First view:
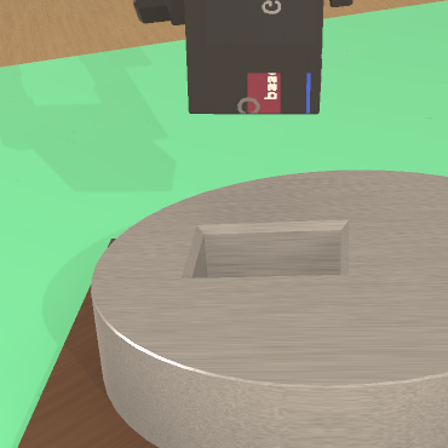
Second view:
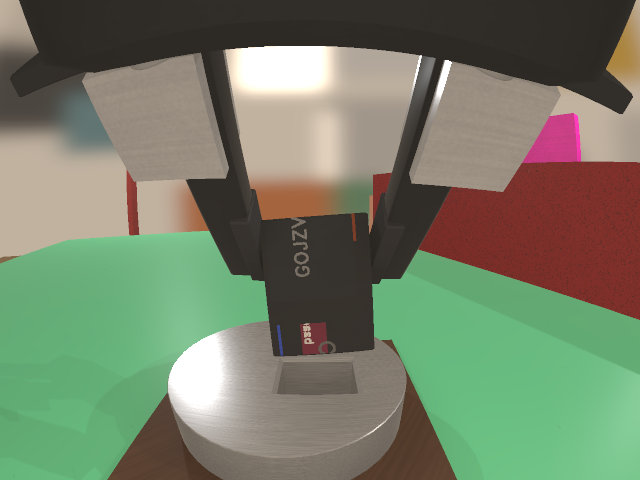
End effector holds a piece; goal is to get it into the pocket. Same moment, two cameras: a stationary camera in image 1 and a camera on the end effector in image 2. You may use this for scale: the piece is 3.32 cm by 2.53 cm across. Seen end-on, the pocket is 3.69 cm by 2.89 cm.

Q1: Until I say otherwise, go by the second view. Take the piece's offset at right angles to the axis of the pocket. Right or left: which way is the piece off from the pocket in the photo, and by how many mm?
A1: Right, 2.7 mm
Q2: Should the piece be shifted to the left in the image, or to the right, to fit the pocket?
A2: It should be shifted to the left.
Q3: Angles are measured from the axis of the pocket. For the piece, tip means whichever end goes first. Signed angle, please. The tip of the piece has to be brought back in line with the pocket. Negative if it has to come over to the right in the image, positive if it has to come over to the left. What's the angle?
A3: 4°
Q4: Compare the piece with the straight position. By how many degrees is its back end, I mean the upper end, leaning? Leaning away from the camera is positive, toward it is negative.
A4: +6°
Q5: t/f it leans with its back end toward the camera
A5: false
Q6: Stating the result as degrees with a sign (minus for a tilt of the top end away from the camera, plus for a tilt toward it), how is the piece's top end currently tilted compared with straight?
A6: -6°
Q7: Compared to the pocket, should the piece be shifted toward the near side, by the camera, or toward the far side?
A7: Toward the far side, 25.4 mm.
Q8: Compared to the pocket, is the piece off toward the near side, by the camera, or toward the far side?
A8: Toward the near side, 25.4 mm.
